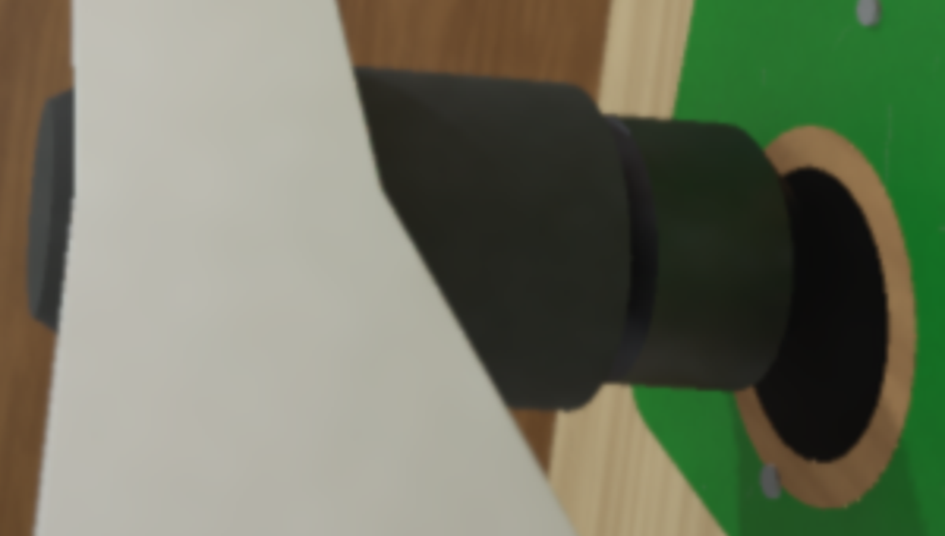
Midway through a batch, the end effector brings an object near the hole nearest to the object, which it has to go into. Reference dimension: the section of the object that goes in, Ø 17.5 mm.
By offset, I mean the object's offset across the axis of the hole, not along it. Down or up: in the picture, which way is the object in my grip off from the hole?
up
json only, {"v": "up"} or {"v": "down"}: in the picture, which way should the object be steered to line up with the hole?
{"v": "down"}
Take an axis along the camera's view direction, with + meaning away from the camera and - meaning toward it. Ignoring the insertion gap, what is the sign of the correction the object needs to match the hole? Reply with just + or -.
-
